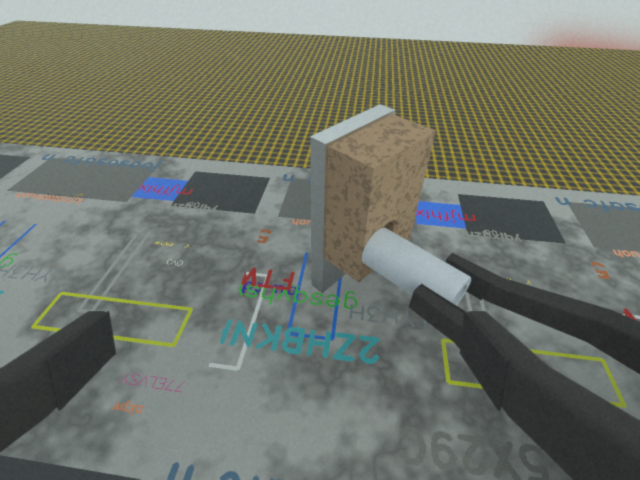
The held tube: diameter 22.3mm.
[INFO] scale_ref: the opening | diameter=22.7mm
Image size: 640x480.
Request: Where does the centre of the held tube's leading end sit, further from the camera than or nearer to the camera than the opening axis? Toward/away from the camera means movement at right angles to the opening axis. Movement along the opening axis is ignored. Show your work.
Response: Tip at [375, 246], opening at [384, 241]
Gap along the axis ≈ 0.1 mm
Pushed straight in, it lands at [375, 245]
Its miss has a component of 5.3 px nearer to the camera
Scale that way ≈ 0.7 px/mm
Offset = 5.3 / 0.7 = 7.6 mm
Final answer: Nearer

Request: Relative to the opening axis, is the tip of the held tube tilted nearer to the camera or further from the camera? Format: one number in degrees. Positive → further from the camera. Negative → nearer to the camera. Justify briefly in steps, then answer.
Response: If it were straight, the held tube would be seen about 67° from end-on
It's seen about 67° from end-on
Its back end leans 67 - 67 = 0°
Final answer: 0
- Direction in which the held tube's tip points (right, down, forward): [-0.71, -0.48, 0.51]
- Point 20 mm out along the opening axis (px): [414, 259]
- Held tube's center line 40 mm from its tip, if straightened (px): [441, 286]
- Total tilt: 0°
